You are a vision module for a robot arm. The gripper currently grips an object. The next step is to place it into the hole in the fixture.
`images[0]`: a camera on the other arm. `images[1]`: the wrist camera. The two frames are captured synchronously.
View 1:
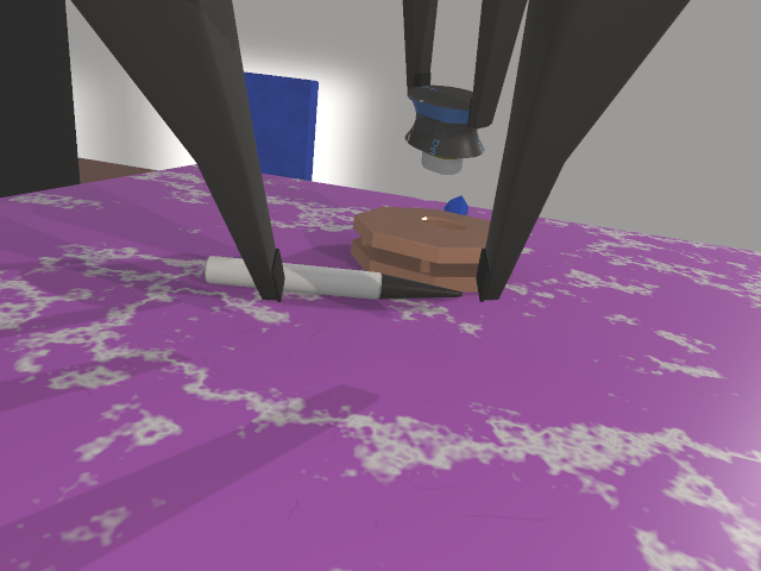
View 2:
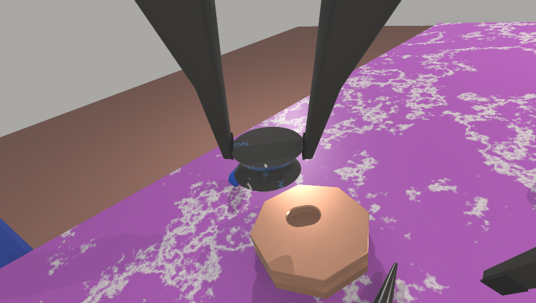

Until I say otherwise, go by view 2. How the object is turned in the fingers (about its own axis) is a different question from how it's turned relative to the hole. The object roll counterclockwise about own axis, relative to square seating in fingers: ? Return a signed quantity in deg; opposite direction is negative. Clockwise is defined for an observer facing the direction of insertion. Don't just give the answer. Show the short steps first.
Across its tip, its midline runs from (253, 184) to (282, 179)
Square in the fingers, that would run from (252, 182) to (283, 182)
So it's rolled about 14° counterclockwise
Final answer: 14
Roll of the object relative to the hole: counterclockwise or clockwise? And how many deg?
8° counterclockwise
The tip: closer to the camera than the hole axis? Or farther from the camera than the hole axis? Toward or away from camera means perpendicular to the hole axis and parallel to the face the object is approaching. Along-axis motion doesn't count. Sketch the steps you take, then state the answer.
View 2: tip at (267, 182), hole at (303, 215)
View 1: tip at (441, 167), hole at (443, 223)
Let g be the gap along the axis, d the offset away from view 2's camera, and s the offset to the right in view 2
s ≈ -21.5 mm
In view 2 it looks 28.3 mm out along the axis: 0.67 g + 0.74 d + 0.05 s = 28.3
In view 1 it looks 32.0 mm out along the axis: 0.98 g + 0.16 d - 0.14 s = 32.0
Solving: g = 27.1 mm, d = 15.2 mm
Final answer: Farther
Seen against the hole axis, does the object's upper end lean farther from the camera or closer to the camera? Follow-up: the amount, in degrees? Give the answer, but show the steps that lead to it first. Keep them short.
If it were straight, the object would be seen about 51° from end-on
It's seen about 36° from end-on
Its upper end leans 51 - 36 = 15° closer to the camera, so its tip points farther from the camera
Final answer: 15° closer
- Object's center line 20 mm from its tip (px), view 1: (444, 133)
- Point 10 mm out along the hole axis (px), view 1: (446, 205)
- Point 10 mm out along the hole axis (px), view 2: (301, 206)
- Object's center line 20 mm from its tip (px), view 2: (267, 165)
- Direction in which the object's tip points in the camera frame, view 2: [0.00, 0.68, 0.73]
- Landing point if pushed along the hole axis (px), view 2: (273, 206)
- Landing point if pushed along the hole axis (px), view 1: (434, 212)
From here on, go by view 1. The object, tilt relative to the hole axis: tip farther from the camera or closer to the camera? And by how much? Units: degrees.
17° farther
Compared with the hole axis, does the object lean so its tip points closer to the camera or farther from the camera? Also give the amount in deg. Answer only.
17° farther
